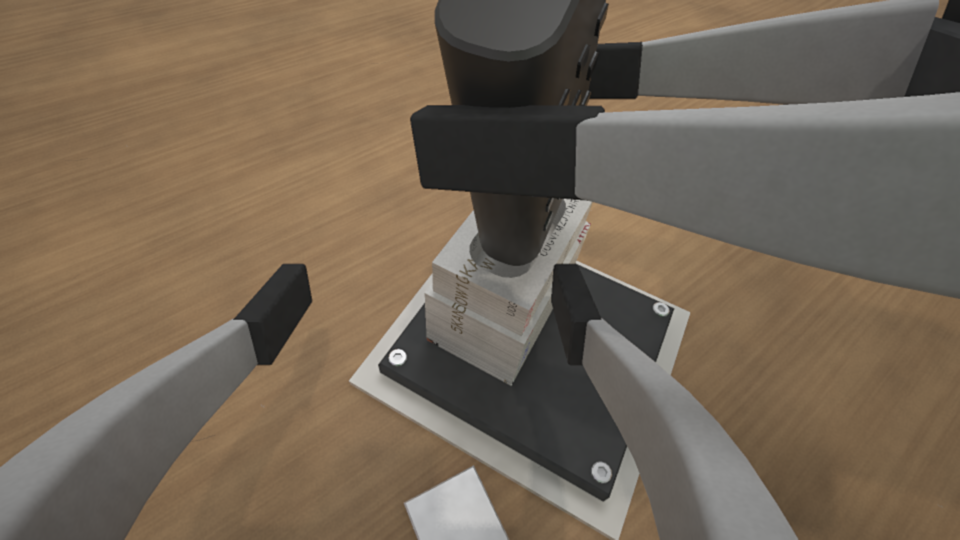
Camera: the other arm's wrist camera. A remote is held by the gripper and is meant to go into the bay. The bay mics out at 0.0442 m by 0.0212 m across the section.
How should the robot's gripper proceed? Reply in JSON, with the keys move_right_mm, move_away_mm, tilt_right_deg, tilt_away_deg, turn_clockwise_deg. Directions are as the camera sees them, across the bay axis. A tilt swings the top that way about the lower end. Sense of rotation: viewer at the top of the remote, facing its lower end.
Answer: {"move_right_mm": -0.8, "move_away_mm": -2.1, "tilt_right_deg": 5, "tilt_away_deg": 18, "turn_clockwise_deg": 5}
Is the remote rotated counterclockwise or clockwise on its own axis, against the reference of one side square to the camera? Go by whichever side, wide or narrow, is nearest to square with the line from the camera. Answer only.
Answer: clockwise
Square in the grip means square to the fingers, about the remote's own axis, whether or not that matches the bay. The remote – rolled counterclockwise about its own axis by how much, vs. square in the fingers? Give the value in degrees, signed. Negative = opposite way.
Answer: -1
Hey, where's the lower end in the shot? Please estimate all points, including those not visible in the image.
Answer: (526, 205)
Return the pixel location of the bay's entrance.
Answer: (519, 226)
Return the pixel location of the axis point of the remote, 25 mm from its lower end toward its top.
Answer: (528, 162)
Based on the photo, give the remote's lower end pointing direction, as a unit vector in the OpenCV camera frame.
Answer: [0.08, 0.33, 0.94]
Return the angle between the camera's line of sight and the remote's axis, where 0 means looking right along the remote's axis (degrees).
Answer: 27
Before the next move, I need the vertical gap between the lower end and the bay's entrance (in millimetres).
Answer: 8
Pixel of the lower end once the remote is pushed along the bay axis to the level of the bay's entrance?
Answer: (523, 222)
